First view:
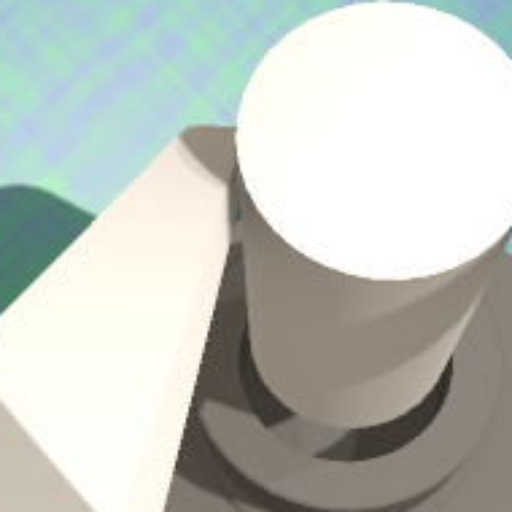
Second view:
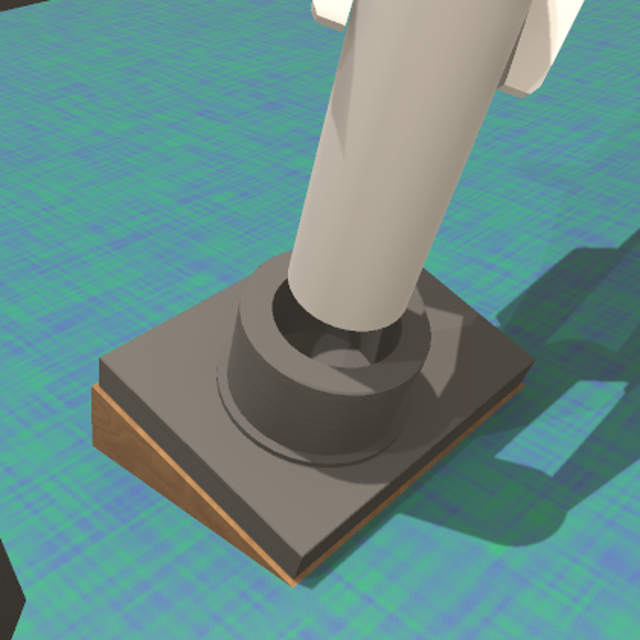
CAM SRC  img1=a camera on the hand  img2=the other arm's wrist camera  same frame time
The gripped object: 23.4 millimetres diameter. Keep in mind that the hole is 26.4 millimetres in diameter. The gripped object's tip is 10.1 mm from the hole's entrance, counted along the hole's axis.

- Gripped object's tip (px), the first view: (350, 333)
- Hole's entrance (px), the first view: (346, 360)
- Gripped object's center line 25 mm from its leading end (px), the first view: (361, 277)
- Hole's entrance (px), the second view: (338, 315)
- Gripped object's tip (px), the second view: (349, 284)
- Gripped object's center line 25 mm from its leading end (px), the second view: (383, 179)
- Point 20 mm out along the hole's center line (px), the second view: (362, 241)
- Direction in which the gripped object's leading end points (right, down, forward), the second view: [-0.26, 0.58, 0.77]
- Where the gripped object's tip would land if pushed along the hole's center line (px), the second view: (337, 319)
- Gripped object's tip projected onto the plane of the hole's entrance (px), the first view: (346, 352)
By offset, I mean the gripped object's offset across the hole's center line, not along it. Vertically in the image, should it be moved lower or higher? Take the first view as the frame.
Lower
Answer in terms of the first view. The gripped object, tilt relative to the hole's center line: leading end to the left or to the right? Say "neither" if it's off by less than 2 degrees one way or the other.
neither
